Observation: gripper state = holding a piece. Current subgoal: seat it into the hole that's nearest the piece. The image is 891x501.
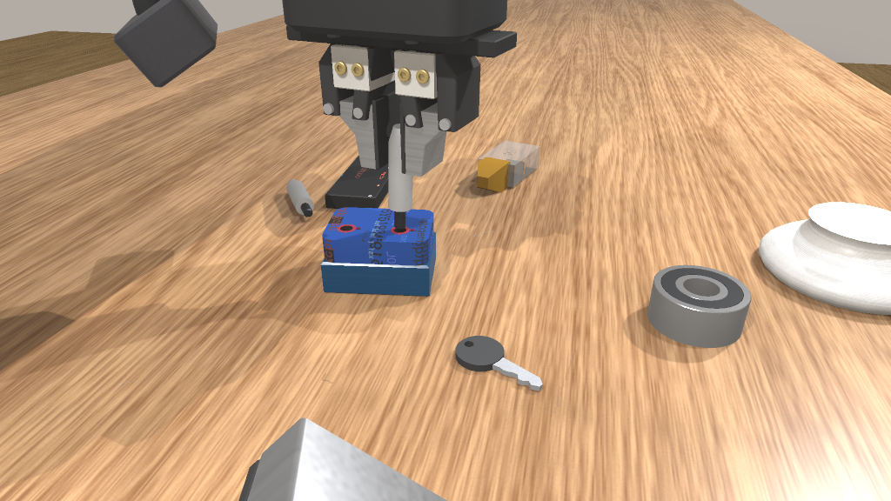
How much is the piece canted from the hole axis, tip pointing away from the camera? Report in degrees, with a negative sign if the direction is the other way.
2.0
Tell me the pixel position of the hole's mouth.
(400, 230)
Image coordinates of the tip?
(399, 227)
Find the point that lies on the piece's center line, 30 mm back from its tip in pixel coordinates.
(400, 168)
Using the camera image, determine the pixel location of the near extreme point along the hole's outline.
(400, 232)
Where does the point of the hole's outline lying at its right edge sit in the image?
(406, 229)
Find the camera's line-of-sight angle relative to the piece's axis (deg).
62.2°
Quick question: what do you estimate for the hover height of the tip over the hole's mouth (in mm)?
1 mm
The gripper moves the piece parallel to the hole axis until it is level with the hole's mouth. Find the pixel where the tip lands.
(399, 230)
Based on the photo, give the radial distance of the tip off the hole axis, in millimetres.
0 mm
